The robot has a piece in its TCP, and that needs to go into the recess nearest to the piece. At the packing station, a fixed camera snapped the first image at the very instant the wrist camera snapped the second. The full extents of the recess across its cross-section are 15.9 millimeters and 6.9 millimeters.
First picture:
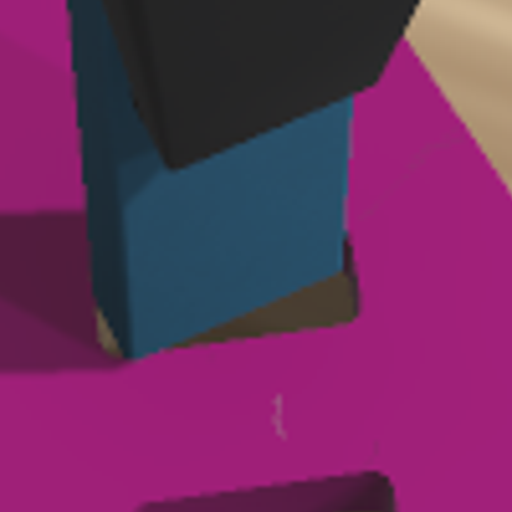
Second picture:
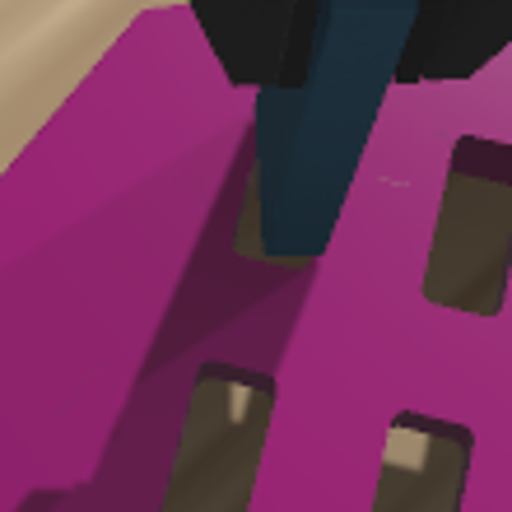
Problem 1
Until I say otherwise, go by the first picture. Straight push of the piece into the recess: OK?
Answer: Not yet. Tilt the piece's rear end 2° away from the viewer, pivoting on its bottom. Turn it 17° clockwise, as seen from its rear end. Then slide it straight in.
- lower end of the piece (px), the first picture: (217, 279)
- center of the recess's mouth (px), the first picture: (225, 288)
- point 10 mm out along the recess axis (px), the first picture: (222, 207)
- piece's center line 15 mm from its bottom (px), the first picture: (216, 162)
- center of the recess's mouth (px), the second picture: (289, 178)
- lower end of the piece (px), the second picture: (289, 177)
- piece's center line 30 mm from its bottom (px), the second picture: (334, 21)
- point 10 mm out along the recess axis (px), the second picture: (297, 133)
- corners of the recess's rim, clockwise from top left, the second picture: (272, 88), (349, 106), (307, 272), (228, 252)
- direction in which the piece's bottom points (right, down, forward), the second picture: [0.00, 0.36, 0.93]
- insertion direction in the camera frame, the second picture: [0.04, 0.36, 0.93]
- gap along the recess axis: 1 mm
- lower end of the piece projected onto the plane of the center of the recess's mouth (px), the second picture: (288, 182)
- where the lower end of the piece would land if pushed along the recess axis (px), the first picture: (218, 289)
